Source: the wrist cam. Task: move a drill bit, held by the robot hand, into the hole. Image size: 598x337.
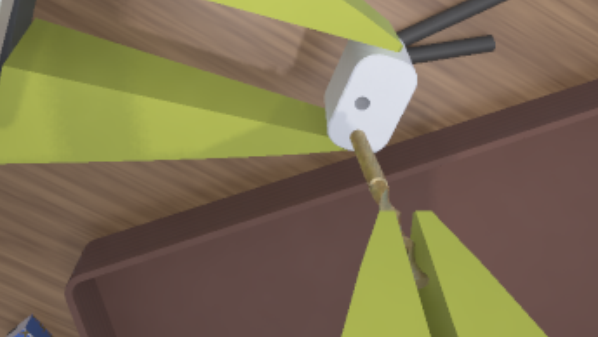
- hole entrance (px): [362, 103]
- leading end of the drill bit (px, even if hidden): [357, 136]
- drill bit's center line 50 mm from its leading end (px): [407, 253]
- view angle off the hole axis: 31 deg
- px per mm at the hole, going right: 3.6
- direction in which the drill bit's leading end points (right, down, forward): [-0.07, -0.26, 0.96]
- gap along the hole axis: 16.4 mm
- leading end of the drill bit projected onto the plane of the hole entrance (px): [351, 103]
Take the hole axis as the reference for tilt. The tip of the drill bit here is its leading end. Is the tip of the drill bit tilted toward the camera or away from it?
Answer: away
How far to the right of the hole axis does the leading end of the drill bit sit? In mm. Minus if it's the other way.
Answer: -3.0
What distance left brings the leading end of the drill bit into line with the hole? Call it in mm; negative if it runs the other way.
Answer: -3.0
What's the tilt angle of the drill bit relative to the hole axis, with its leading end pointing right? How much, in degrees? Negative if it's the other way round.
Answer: -6
